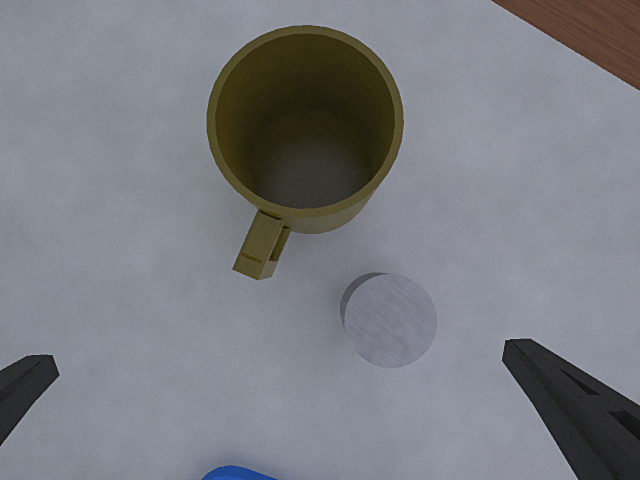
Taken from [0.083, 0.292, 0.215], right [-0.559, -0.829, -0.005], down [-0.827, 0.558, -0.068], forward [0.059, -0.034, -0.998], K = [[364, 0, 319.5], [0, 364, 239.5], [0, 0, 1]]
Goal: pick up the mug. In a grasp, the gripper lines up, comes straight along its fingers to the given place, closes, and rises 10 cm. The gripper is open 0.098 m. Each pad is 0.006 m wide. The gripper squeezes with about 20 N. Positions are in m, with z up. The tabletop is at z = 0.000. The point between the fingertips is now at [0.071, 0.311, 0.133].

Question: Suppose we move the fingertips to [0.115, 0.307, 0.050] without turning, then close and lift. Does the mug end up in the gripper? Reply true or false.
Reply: true

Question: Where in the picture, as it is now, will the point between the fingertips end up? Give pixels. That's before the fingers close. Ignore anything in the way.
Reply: [256, 224]

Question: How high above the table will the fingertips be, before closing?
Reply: 0.050 m

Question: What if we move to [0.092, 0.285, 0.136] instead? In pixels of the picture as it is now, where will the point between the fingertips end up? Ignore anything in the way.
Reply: [323, 210]

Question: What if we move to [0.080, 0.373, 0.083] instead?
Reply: [137, 397]
